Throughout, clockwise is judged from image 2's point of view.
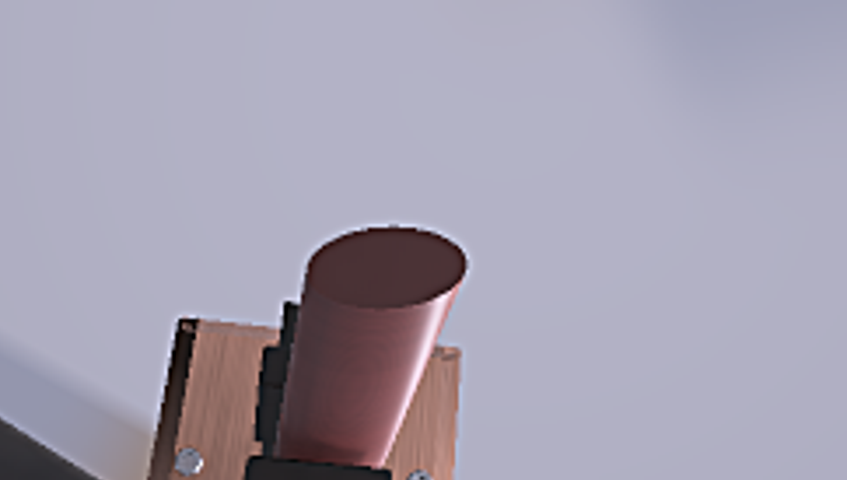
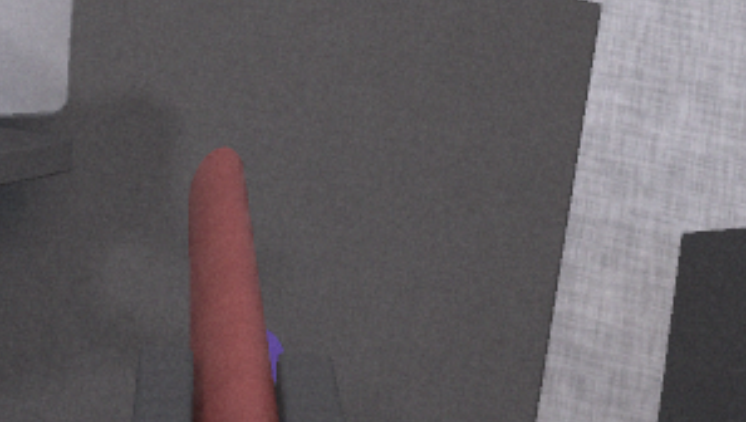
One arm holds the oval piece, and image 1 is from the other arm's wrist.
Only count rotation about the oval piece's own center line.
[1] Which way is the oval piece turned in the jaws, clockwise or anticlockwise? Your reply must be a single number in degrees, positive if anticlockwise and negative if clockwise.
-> -12
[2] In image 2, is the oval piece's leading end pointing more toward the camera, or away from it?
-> away
